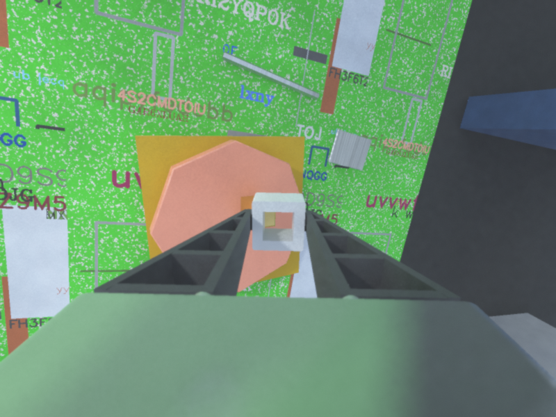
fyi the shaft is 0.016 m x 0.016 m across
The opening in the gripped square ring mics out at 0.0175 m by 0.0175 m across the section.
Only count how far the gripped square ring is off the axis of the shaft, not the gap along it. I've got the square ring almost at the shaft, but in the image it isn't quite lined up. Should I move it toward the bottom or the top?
bottom

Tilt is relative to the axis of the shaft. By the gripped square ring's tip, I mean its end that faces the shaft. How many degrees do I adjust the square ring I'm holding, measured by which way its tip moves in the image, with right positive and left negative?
-25°

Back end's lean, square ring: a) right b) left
b

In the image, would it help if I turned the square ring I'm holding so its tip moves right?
No

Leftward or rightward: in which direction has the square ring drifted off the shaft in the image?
Rightward
